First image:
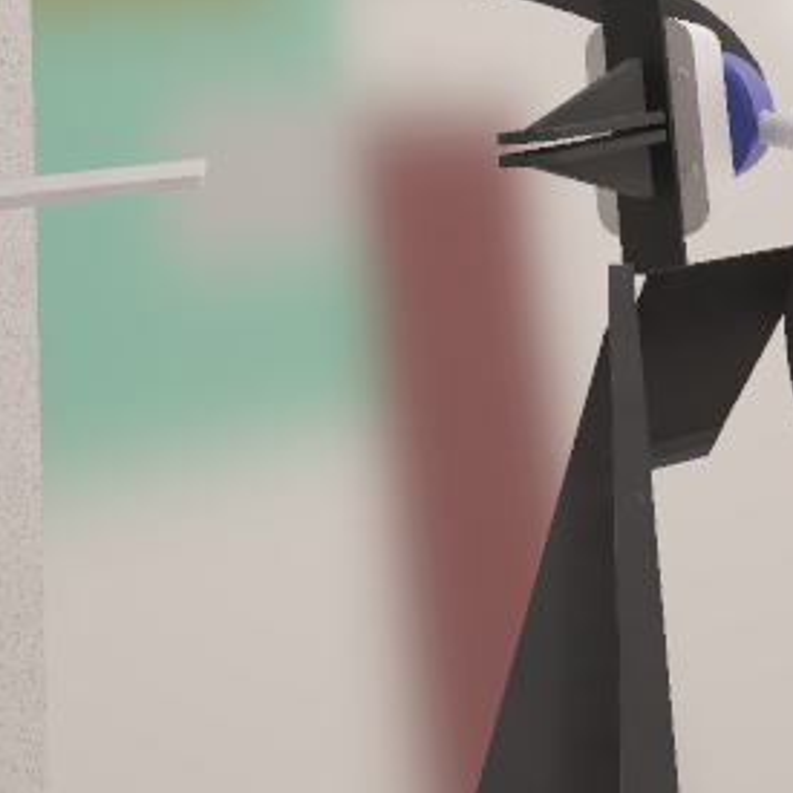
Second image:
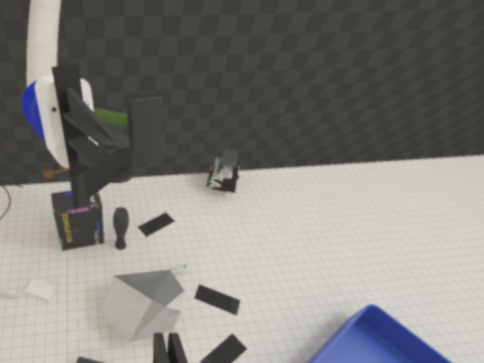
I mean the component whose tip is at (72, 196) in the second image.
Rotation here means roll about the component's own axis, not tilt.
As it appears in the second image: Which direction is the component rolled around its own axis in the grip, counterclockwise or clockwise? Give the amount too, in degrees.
18° clockwise

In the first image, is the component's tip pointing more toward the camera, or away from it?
away

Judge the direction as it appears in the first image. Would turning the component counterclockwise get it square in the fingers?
no
